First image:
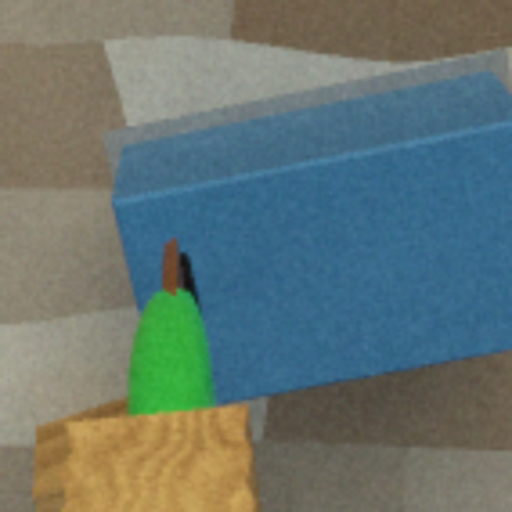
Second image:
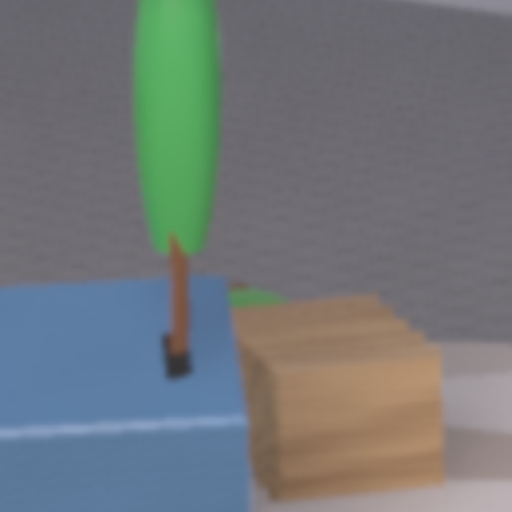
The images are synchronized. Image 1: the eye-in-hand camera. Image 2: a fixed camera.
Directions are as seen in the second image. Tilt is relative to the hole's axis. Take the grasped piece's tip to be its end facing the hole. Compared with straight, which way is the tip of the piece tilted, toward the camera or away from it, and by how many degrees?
Toward the camera, 11°

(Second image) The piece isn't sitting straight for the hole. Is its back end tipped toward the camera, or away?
Away

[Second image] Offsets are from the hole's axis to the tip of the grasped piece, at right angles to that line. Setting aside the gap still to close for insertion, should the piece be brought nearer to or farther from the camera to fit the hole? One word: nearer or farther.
farther

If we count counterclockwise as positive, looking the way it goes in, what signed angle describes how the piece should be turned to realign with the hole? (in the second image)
5°

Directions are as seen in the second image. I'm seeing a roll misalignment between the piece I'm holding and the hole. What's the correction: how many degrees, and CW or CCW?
5° CCW
